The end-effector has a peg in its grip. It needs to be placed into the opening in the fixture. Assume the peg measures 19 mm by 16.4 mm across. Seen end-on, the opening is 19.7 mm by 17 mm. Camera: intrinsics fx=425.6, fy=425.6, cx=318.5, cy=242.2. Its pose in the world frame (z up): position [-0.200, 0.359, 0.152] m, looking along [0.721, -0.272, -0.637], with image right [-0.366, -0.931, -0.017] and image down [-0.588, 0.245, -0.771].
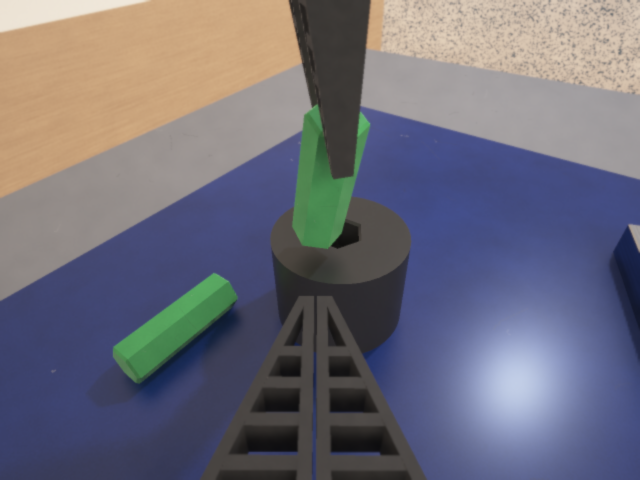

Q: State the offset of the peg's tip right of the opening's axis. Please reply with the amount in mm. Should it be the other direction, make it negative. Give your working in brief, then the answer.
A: Bottom at (316, 231), opening at (338, 231)
Gap along the axis ≈ 8.6 mm
Pushed straight in, it lands at (317, 248)
Its miss has a component of 21.1 px left
Scale that way ≈ 2.47 px/mm
Offset = 21.1 / 2.47 = 8.5 mm
So: -8.5
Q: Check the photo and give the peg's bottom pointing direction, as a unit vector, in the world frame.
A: [0.28, 0.03, -0.96]
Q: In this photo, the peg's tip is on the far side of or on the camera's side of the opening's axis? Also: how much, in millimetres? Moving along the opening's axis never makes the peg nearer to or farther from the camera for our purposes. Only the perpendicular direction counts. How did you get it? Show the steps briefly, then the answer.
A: Bottom at (316, 231), opening at (338, 231)
Gap along the axis ≈ 8.6 mm
Pushed straight in, it lands at (317, 248)
Its miss has a component of 16.5 px towards the camera
Scale that way ≈ 1.56 px/mm
Offset = 16.5 / 1.56 = 10.6 mm
So: Camera's side, 10.6 mm
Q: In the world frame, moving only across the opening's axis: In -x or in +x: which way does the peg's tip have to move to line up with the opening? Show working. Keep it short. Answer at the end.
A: Move right ≈ 8.5 mm, along [-0.38, -0.93, 0.00]
Move away from the camera ≈ 10.5 mm, along [0.93, -0.38, 0.00]
x: 8.5 × -0.38 + 10.5 × 0.93 = 6.5 mm
So: +x
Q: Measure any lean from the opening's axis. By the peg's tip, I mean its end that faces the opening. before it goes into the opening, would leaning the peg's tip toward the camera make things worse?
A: no
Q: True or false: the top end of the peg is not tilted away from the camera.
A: True
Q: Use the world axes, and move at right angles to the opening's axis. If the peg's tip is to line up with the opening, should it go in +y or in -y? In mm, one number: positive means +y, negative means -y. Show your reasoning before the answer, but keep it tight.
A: Move right ≈ 8.5 mm, along [-0.38, -0.93, 0.00]
Move away from the camera ≈ 10.5 mm, along [0.93, -0.38, 0.00]
y: 8.5 × -0.93 + 10.5 × -0.38 = -11.9 mm
So: -11.9
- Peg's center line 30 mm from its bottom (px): (326, 175)
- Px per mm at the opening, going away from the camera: 1.5
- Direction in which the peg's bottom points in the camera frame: [-0.12, 0.58, 0.81]
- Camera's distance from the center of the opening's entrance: 17.6 cm
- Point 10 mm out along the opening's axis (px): (338, 211)
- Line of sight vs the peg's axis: 38°
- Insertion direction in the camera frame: [0.02, 0.77, 0.64]
